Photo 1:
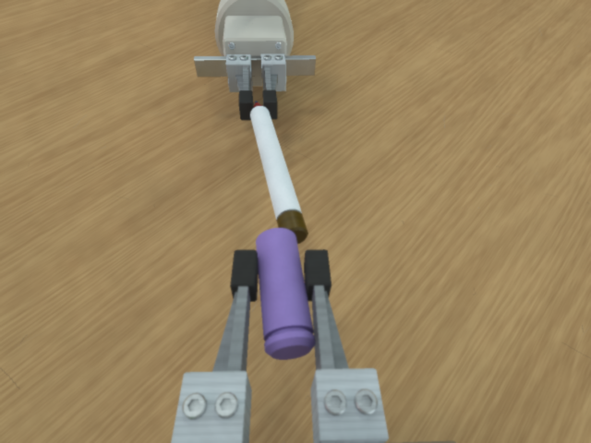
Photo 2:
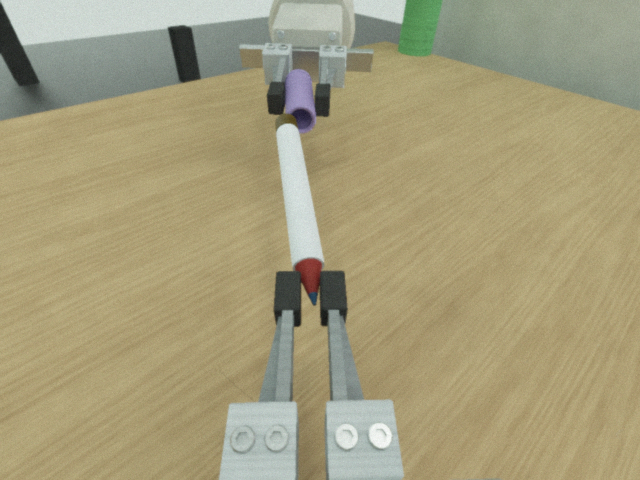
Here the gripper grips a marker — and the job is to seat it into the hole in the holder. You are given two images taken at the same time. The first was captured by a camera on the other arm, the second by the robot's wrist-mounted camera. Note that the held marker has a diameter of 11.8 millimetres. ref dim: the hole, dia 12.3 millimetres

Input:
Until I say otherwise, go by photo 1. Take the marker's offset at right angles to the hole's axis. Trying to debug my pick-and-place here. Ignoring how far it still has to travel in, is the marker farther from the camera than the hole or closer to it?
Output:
Farther
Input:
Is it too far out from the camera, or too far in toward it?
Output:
Too far out from the camera, 1.4 mm.
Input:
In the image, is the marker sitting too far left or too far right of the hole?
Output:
Right
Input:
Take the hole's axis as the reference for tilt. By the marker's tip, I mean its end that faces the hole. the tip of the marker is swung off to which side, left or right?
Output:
right
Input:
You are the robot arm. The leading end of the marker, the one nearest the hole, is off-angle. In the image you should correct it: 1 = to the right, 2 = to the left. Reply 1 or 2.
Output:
2
